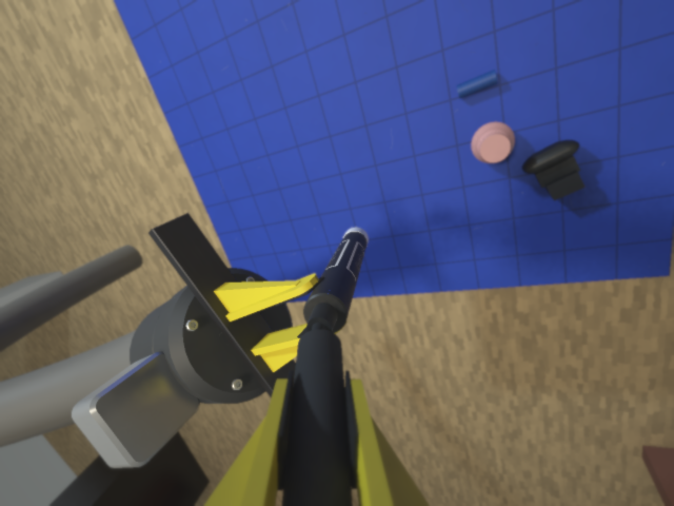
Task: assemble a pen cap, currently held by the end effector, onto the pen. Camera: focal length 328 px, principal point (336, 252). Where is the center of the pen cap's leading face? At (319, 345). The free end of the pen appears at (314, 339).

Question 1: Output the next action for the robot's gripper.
Swing the pen cap's tail end 14° to the left and 7° toward the viewer, pivoting on its leading end. Move the pen cap 2.0 mm to the left and 1.4 mm away from the viewer. Then slide it straight on.
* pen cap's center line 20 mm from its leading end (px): (318, 410)
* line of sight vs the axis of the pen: 34°
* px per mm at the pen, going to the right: 3.5
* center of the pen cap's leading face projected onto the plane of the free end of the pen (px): (322, 338)
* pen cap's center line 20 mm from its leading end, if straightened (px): (300, 396)
